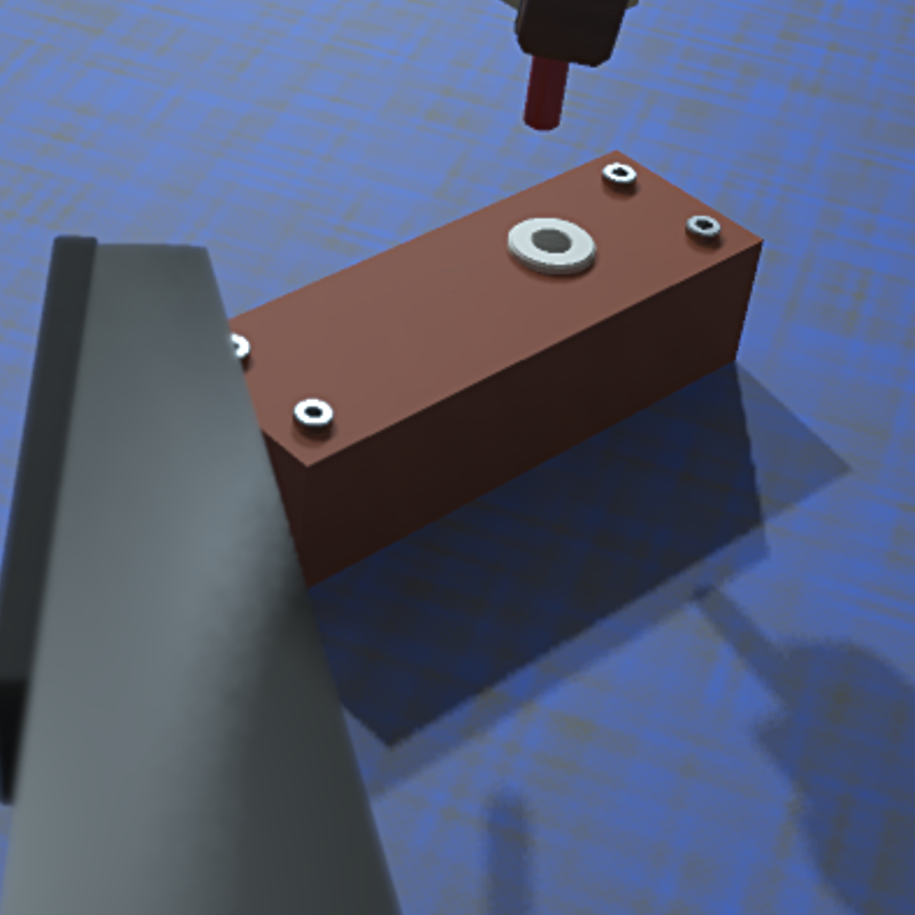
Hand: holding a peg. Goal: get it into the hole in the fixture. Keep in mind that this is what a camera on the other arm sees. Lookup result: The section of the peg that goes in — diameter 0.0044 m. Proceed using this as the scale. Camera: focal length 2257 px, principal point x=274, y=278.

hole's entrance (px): x=552, y=240
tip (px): x=541, y=122
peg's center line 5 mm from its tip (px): x=546, y=86
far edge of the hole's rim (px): x=553, y=229
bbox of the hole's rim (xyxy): [532, 229, 572, 252]
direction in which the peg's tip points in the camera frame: [-0.06, 0.79, 0.60]
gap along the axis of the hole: 17 mm
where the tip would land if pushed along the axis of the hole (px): x=523, y=235

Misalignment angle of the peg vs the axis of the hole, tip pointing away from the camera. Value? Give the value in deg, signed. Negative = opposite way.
2

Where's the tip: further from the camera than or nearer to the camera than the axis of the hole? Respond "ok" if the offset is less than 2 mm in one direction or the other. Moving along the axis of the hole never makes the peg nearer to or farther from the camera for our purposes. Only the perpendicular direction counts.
ok

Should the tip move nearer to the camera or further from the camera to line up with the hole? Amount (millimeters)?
0 mm
